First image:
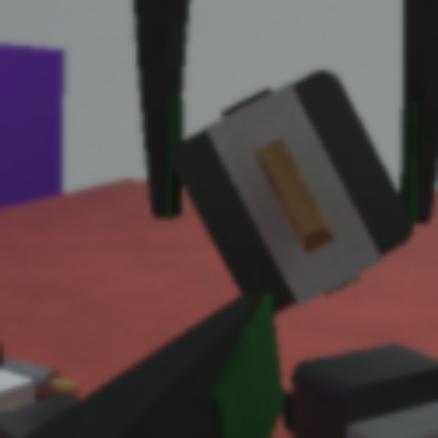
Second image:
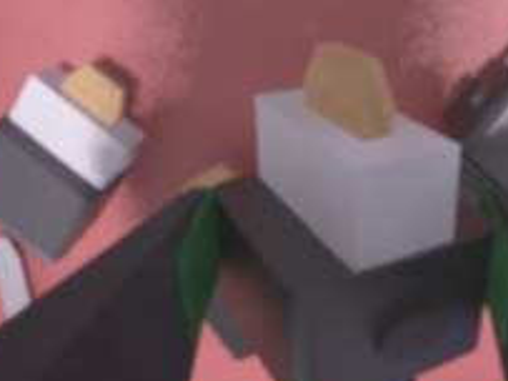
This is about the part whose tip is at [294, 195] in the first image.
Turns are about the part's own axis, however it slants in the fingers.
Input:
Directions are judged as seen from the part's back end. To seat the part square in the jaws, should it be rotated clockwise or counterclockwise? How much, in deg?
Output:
counterclockwise, 28.9°

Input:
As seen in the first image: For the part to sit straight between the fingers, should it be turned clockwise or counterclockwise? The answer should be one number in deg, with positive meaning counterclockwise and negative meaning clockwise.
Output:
-28.9

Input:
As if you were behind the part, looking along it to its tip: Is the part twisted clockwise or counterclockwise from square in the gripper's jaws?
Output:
clockwise

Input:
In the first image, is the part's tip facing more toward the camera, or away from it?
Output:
toward

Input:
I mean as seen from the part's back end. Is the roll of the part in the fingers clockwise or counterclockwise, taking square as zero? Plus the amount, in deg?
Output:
clockwise, 28.9°
